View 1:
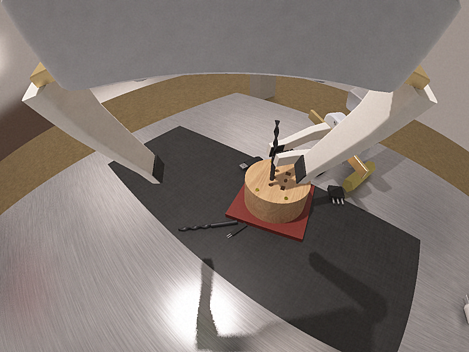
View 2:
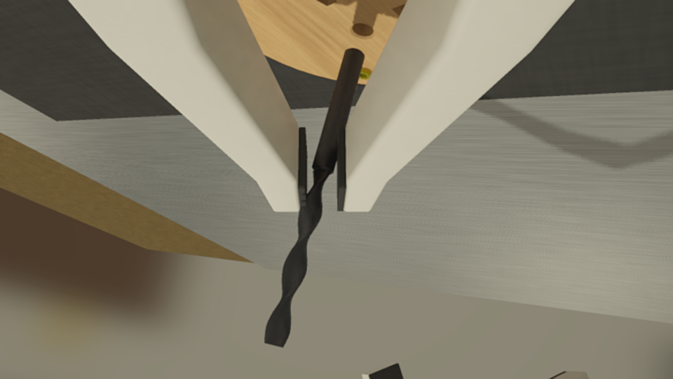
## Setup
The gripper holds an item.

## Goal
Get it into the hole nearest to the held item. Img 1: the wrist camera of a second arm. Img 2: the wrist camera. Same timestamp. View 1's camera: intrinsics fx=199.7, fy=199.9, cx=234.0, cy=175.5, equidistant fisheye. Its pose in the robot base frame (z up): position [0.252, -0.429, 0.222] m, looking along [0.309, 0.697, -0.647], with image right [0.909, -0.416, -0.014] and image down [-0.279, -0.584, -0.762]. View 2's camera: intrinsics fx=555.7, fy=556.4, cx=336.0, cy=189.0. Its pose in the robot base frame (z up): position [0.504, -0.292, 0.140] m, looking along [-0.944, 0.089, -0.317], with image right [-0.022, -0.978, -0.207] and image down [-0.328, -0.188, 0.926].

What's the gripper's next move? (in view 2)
Swing the item's rear end 2.2° right, pivoting on its leading end. Shift the item 0.6 mm right and 0.6 mm to the far side. Then guide it straight in.
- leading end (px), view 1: (271, 179)
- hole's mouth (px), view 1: (270, 184)
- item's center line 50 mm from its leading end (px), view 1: (275, 145)
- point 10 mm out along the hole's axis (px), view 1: (271, 178)
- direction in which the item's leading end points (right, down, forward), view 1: [0.03, 0.78, 0.62]
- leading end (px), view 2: (355, 52)
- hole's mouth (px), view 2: (362, 31)
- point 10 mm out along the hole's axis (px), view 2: (355, 61)
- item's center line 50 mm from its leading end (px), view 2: (308, 222)
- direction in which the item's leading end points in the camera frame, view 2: [0.25, -0.92, 0.31]
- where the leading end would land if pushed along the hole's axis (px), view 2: (360, 29)
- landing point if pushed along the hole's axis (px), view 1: (271, 184)
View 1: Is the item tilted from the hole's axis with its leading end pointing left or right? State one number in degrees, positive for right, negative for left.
1.4
